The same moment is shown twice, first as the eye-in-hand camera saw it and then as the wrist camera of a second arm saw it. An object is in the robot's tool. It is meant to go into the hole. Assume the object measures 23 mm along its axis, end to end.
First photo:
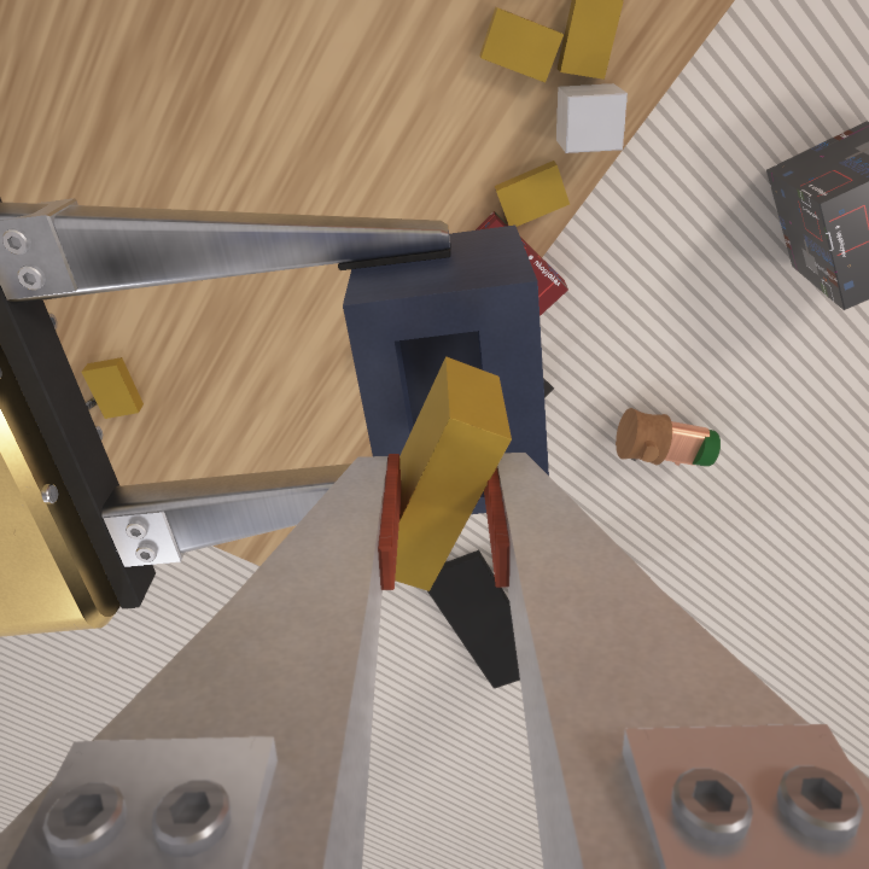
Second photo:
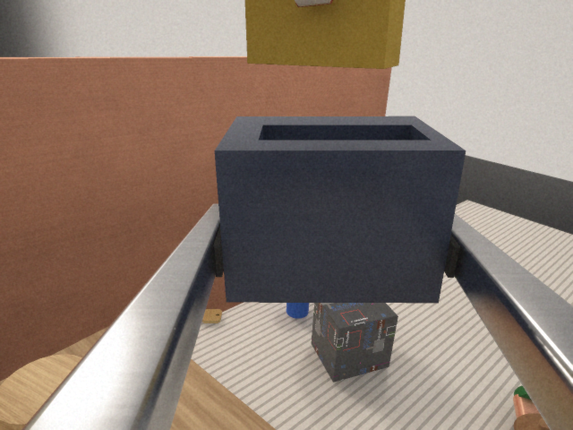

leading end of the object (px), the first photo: (436, 441)
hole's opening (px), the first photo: (448, 423)
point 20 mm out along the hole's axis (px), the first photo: (451, 474)
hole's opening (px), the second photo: (340, 131)
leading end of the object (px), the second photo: (320, 64)
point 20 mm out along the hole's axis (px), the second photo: (344, 48)
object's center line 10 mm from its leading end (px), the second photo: (321, 17)
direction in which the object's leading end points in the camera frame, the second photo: [0.00, 0.92, 0.40]
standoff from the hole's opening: 0.017 m
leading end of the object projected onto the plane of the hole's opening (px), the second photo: (318, 133)
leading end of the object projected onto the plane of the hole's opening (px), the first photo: (435, 400)
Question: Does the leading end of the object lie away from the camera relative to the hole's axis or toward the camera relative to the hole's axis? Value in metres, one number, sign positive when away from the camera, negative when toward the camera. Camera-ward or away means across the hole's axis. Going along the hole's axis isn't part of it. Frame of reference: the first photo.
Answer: -0.006
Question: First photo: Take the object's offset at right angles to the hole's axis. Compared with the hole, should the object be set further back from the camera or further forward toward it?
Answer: Further back
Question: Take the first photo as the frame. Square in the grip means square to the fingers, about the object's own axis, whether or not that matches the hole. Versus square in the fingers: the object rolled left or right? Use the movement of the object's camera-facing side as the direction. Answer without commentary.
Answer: right
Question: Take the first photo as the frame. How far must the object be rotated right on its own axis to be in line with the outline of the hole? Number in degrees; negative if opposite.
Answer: -30
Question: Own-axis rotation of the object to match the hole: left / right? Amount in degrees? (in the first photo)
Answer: 30 deg left
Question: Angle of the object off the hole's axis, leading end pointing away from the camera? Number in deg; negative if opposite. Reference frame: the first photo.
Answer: 0
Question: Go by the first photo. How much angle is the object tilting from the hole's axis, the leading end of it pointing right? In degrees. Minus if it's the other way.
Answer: 0
